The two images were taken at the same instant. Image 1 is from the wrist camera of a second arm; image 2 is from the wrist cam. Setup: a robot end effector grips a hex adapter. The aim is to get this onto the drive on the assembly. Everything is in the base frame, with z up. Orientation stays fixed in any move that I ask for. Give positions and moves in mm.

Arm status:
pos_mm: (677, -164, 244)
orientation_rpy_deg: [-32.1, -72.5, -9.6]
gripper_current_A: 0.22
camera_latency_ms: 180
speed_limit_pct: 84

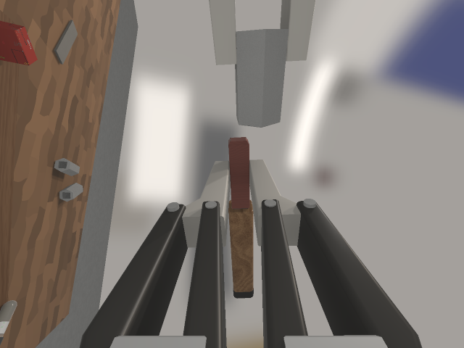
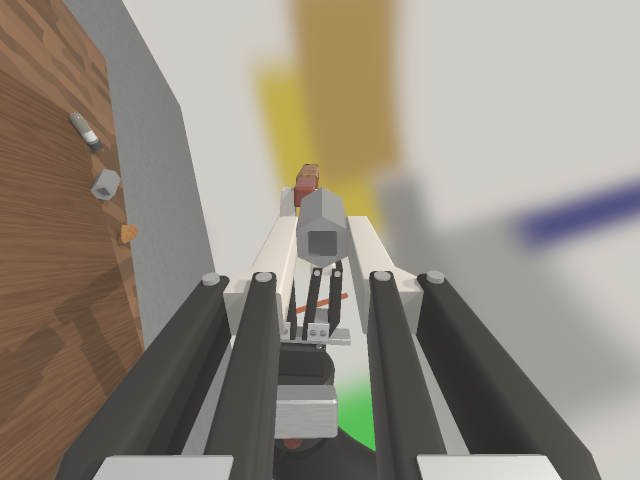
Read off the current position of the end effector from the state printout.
(677, -164, 244)
